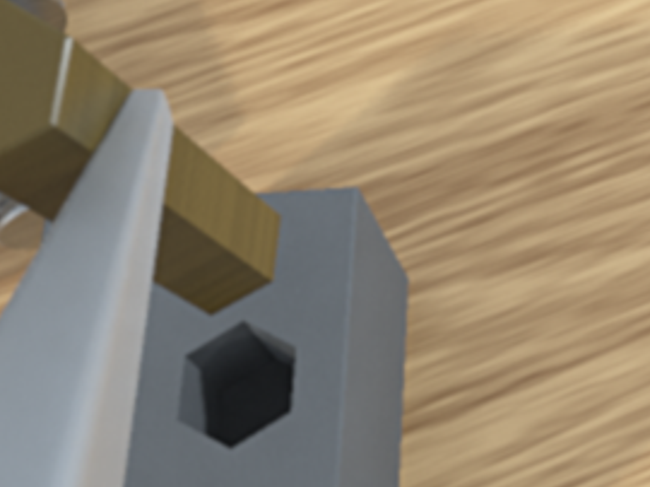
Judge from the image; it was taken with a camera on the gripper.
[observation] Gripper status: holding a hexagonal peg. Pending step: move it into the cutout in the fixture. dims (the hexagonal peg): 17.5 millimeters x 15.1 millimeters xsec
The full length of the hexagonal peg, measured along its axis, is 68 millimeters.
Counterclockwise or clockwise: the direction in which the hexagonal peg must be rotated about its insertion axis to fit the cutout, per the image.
counterclockwise
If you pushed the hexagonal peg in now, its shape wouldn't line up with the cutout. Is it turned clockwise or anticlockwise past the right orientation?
It's turned clockwise past it.
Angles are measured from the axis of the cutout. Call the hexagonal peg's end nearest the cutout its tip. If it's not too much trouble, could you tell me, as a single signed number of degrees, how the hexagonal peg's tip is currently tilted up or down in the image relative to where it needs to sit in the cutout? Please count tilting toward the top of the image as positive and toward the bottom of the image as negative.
+7°
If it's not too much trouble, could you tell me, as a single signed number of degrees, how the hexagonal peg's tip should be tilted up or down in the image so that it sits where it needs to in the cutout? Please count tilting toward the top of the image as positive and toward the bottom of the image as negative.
-7°
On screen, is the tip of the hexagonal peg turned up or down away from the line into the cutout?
up
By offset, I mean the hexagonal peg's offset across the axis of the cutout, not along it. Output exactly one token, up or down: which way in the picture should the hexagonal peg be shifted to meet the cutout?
down
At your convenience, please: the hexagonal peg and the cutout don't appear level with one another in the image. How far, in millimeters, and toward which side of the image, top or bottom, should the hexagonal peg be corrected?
Toward the bottom, 13 mm
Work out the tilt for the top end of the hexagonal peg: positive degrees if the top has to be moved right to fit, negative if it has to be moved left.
+2°
